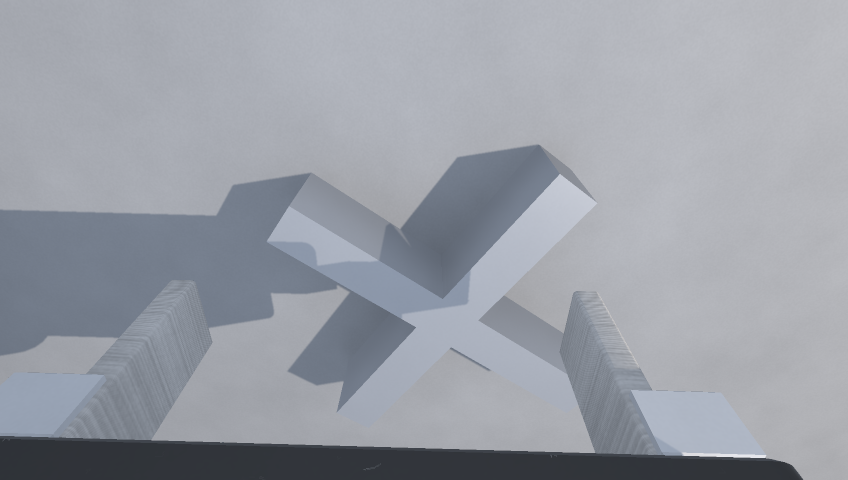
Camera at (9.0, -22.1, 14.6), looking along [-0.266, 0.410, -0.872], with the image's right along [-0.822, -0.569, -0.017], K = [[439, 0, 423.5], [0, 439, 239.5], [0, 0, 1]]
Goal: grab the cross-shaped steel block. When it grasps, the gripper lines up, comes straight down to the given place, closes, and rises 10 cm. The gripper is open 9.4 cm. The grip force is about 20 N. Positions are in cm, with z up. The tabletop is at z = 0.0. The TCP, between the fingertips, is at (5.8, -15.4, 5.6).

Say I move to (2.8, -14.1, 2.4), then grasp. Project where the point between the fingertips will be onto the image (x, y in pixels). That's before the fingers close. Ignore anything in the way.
(443, 321)

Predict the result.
It's held firmly, and lifts cleanly.

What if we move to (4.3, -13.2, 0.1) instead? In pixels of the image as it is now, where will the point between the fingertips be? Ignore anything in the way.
(399, 279)

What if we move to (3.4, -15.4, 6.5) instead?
(461, 380)
